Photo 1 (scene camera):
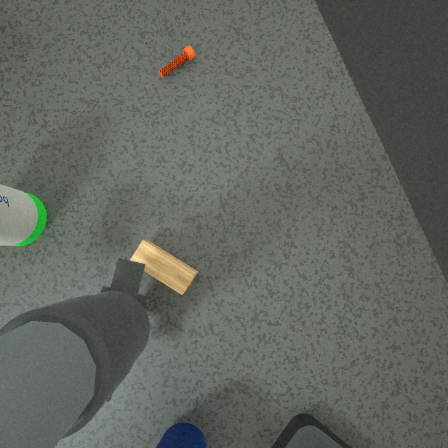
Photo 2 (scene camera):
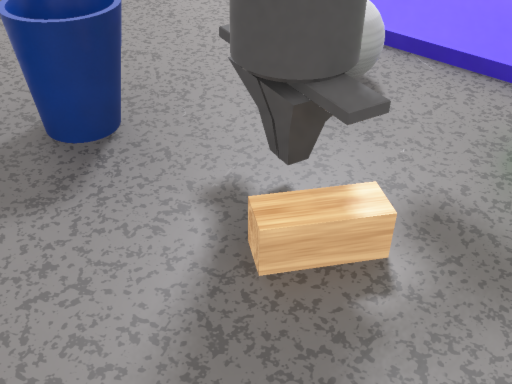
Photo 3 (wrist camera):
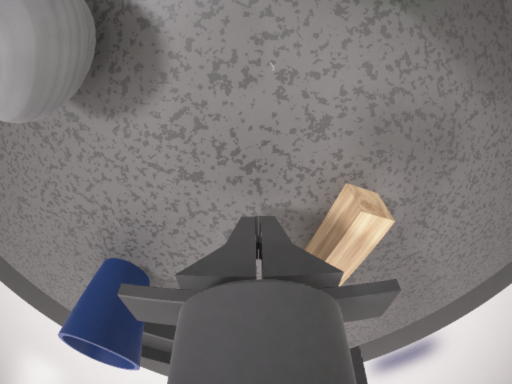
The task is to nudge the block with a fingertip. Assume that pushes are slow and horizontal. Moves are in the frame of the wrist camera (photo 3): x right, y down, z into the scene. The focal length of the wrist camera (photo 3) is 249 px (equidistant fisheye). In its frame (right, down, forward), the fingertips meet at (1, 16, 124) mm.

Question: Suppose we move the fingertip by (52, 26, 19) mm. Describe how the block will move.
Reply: It slides, and turns counterclockwise by about 35° (seen from above).

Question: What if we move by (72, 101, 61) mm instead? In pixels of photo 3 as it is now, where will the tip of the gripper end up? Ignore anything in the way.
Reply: (340, 327)
